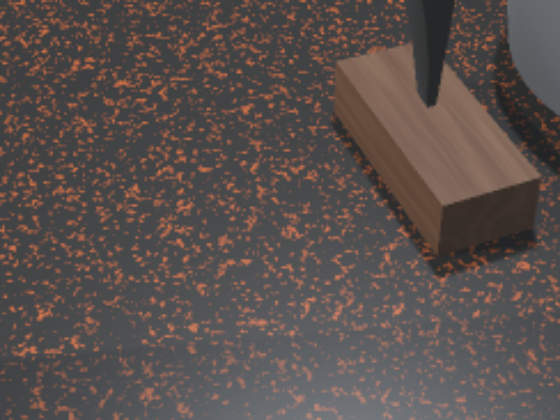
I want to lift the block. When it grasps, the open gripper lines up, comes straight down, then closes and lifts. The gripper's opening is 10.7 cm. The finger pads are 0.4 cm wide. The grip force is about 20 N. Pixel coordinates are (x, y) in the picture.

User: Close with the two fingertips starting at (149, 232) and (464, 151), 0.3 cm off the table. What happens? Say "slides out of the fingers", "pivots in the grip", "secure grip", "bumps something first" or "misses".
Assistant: bumps something first
